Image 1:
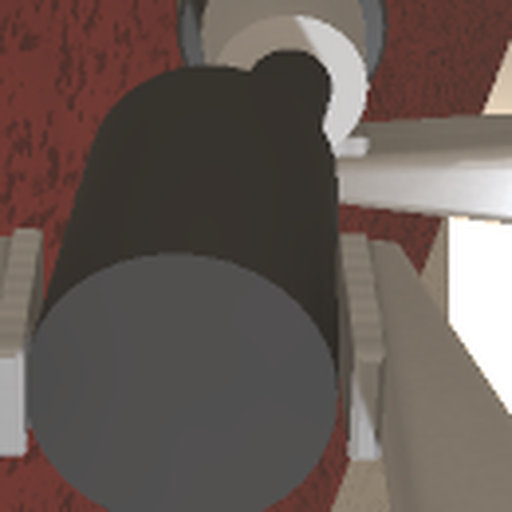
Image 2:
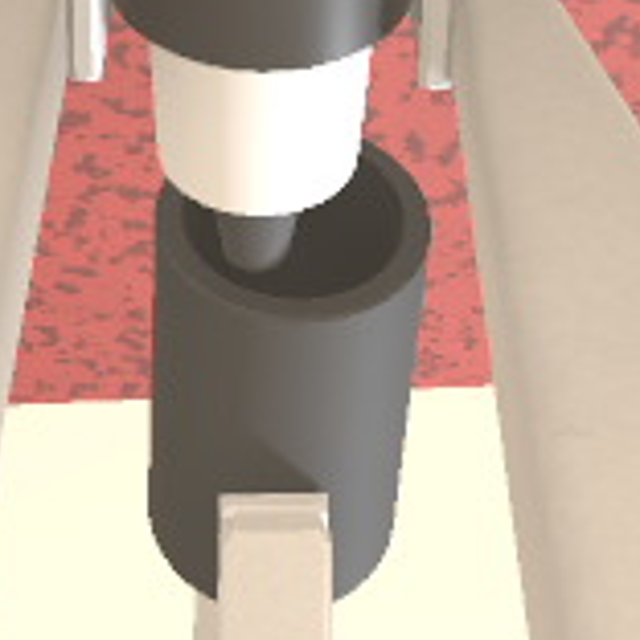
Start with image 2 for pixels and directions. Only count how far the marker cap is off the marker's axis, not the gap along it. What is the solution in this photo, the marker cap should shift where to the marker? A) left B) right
A
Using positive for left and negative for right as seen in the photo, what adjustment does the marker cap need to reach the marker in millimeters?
+2.6 mm
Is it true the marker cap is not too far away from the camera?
No
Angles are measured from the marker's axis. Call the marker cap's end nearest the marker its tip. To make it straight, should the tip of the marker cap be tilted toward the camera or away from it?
The tip should be tilted 4° away from the camera.
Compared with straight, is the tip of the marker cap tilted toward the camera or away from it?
The tip is tilted 4° toward the camera.
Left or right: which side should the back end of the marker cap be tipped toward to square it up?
Right
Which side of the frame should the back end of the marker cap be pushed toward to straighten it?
Right
